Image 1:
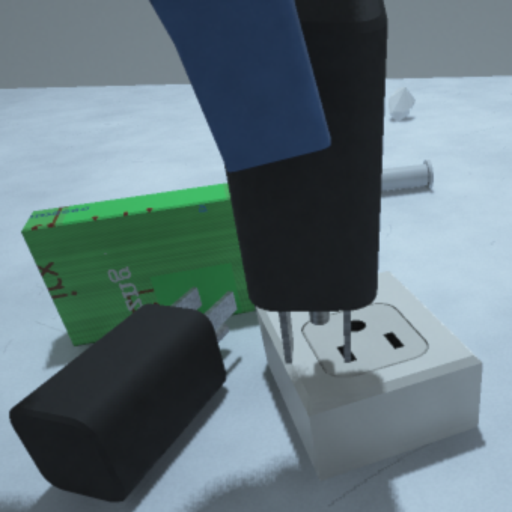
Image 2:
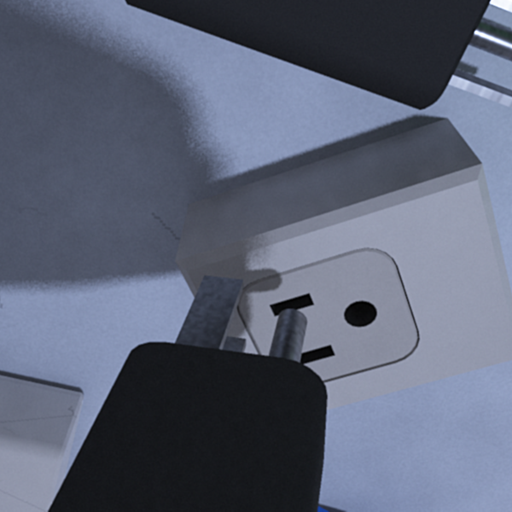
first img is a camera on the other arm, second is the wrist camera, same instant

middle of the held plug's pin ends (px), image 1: [319, 337]
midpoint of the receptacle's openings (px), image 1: [362, 336]
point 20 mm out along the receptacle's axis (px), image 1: [357, 265]
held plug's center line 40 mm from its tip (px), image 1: [308, 173]
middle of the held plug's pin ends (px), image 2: [257, 313]
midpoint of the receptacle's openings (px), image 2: [329, 323]
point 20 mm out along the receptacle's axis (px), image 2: [342, 408]
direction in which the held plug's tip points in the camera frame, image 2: [0.18, -0.51, 0.84]
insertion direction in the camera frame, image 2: [-0.01, -0.45, 0.89]
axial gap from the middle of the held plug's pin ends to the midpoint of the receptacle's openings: 9.1 mm
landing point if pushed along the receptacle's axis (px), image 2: [257, 280]
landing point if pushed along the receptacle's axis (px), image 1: [323, 369]
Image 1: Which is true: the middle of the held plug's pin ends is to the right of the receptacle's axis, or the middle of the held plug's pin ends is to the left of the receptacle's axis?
left
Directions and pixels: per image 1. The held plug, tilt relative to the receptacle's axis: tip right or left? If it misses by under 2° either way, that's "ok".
left
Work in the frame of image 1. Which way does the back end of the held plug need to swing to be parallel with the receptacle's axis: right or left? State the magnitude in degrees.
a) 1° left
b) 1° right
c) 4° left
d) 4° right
c
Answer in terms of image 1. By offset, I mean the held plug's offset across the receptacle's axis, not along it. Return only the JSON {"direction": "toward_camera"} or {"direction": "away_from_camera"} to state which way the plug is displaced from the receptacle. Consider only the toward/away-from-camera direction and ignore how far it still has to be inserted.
{"direction": "toward_camera"}
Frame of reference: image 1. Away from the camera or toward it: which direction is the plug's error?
Toward the camera.
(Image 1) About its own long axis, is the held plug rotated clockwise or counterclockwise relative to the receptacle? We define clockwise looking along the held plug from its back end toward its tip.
clockwise
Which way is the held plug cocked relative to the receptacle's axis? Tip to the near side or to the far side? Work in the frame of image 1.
far side
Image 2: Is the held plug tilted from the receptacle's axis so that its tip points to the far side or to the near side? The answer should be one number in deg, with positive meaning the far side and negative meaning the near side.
-3
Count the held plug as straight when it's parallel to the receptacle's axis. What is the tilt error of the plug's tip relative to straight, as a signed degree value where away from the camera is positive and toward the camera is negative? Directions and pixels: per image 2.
-3°
